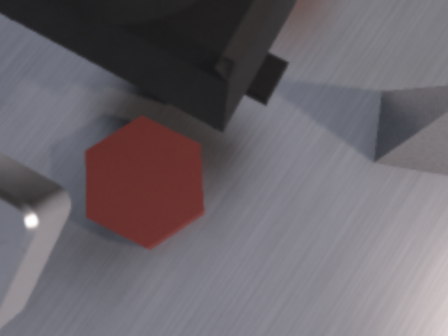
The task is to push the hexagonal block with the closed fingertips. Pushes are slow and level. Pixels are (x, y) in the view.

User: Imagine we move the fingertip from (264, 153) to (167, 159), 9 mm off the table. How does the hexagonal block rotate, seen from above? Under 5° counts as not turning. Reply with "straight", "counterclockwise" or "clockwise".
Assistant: counterclockwise

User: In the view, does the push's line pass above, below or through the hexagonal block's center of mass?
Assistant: Above it

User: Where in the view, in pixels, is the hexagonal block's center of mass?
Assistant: (145, 183)
